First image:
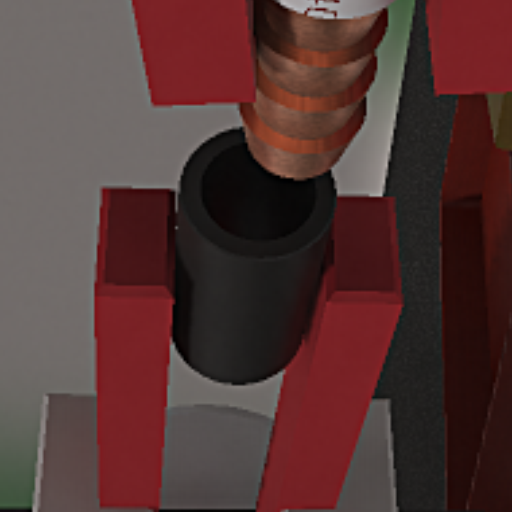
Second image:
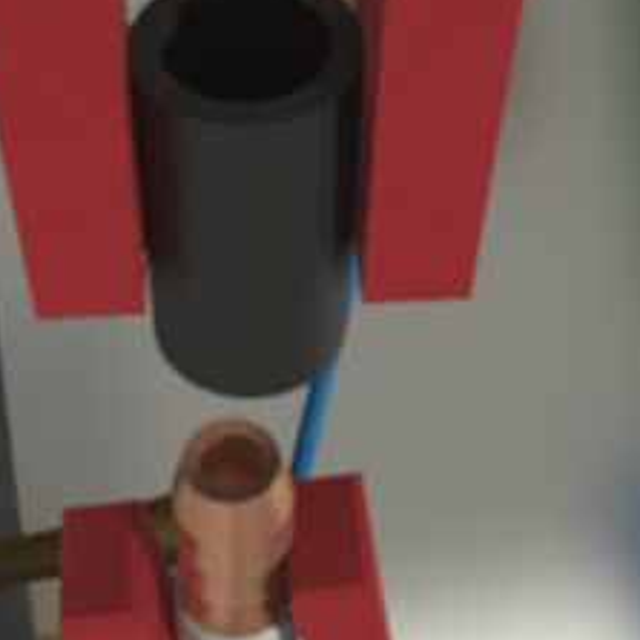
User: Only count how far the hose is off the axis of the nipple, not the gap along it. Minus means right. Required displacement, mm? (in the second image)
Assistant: 2.5 mm
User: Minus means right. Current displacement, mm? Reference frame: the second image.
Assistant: -2.5 mm
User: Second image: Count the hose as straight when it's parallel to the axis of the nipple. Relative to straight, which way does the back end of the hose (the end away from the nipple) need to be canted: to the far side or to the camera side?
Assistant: Camera side
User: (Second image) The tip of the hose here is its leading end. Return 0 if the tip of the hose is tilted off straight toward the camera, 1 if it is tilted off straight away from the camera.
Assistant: 0
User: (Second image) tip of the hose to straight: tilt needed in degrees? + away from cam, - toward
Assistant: +2°
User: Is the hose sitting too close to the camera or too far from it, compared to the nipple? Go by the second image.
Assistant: Too far
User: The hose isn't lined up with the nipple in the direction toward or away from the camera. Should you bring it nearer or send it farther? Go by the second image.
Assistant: Nearer
